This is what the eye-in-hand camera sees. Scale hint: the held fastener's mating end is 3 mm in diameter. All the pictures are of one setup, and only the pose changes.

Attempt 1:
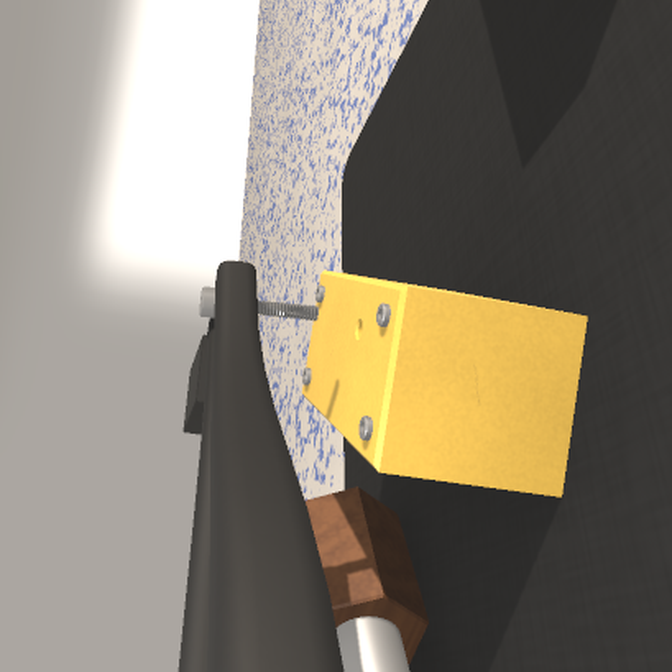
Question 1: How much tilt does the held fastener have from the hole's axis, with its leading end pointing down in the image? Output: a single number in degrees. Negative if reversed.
-3
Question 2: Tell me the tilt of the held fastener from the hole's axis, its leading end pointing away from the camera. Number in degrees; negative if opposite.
-2

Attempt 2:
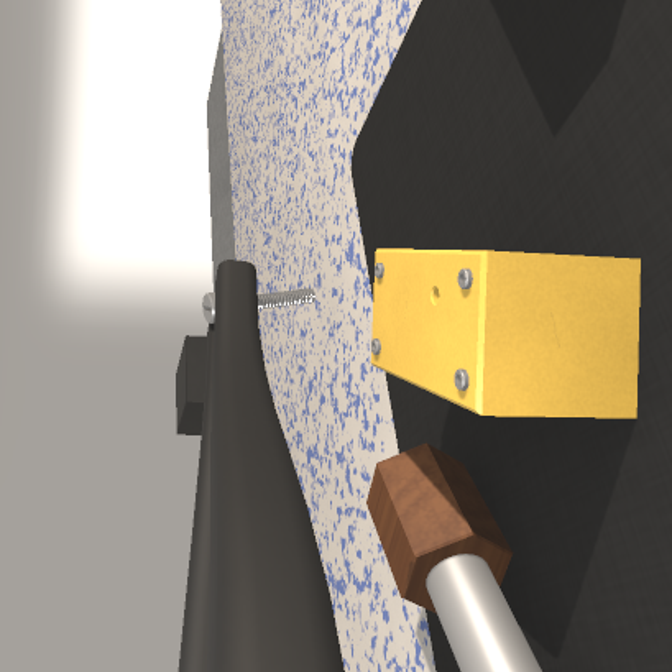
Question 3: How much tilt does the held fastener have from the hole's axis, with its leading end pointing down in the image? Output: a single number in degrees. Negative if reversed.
-8
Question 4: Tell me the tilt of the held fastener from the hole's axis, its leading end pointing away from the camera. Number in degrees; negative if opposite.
13

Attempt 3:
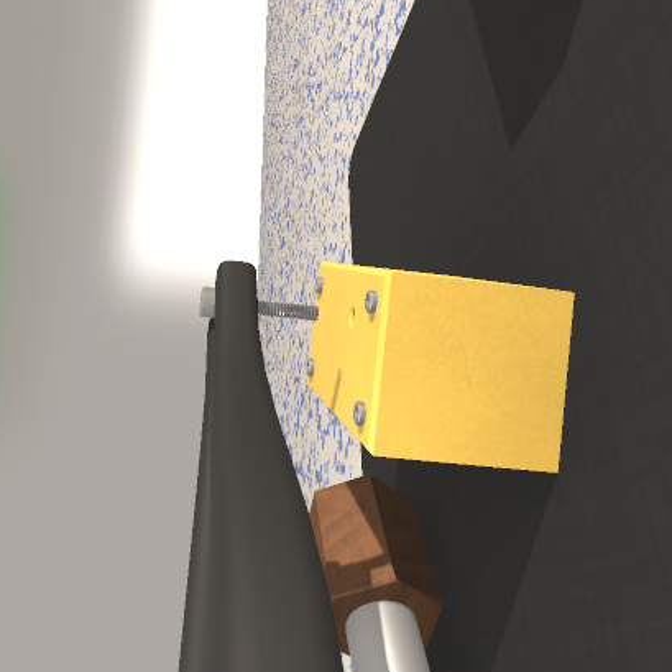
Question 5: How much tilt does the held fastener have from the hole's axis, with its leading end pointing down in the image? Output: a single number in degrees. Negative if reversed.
0
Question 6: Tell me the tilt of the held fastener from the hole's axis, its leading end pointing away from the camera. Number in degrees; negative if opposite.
0

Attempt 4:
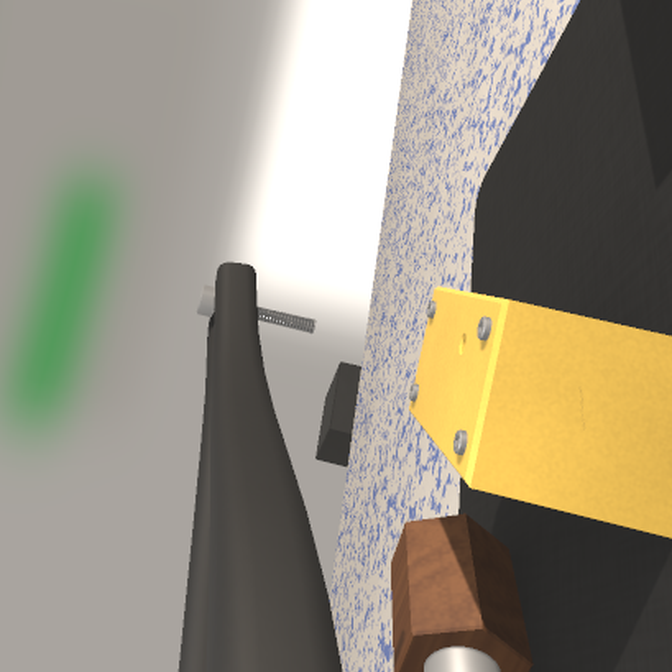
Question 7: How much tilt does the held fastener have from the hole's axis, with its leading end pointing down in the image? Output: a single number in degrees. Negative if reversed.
0
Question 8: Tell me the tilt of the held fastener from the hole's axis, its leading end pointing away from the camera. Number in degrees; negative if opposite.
6

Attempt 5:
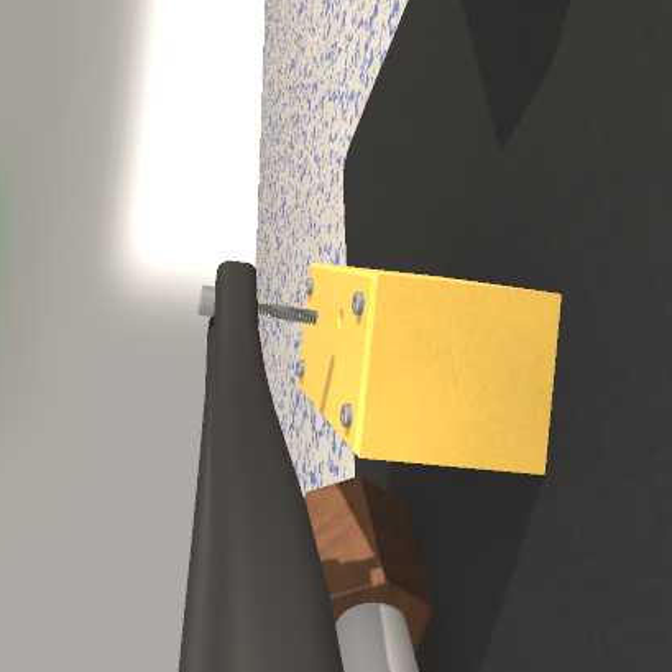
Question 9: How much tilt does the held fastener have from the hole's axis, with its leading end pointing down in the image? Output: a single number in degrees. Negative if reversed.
3
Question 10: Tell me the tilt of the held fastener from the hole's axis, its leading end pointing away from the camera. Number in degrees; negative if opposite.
-3

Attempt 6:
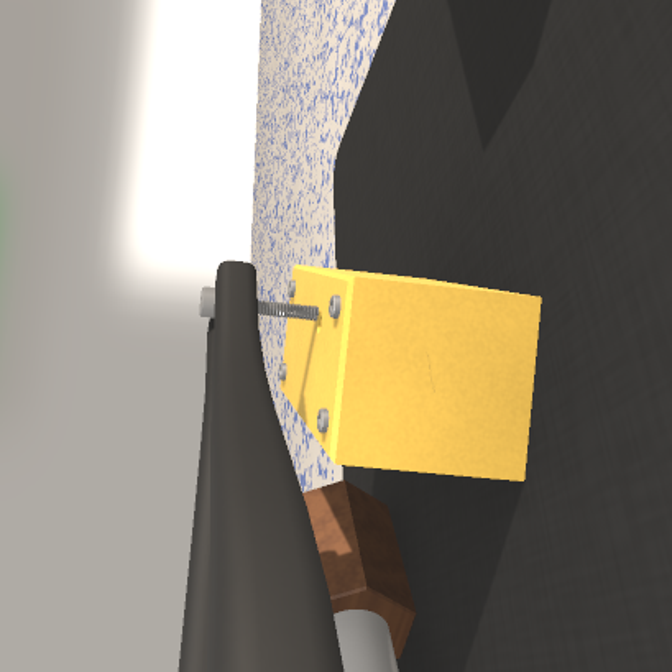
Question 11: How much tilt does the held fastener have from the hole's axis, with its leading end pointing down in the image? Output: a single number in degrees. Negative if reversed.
0
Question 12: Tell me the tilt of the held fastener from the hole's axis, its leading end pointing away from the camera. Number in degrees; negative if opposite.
0

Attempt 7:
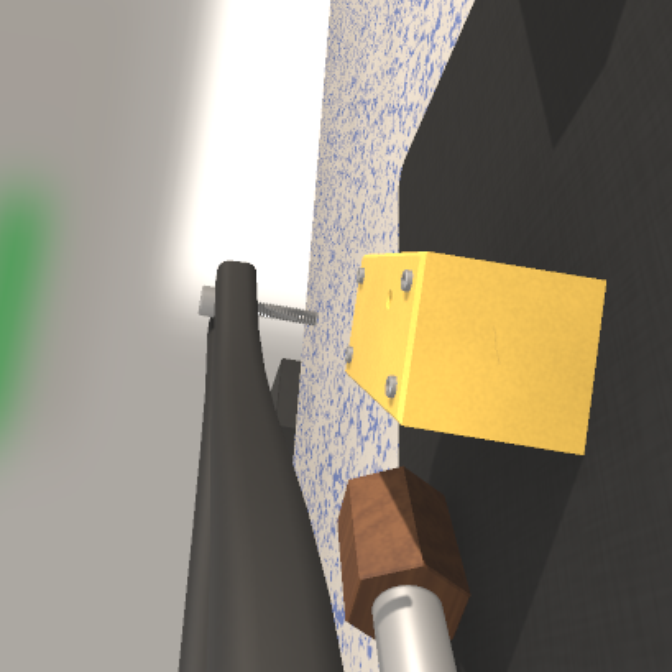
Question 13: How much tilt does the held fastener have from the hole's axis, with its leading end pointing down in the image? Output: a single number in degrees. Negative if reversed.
0
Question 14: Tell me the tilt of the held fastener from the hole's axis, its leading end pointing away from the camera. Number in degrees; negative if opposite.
3

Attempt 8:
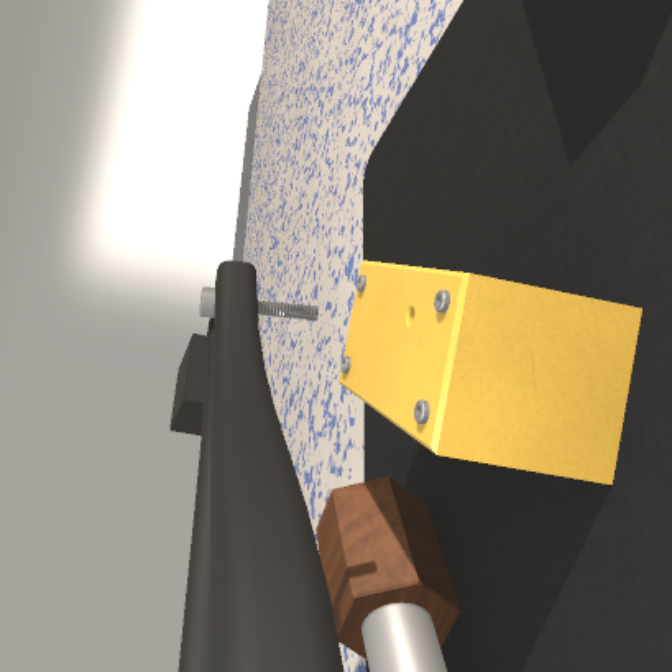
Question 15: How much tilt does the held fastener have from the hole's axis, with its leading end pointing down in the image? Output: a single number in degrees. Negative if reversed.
-5
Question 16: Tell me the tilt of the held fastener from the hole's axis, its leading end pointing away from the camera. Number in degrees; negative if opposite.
-3
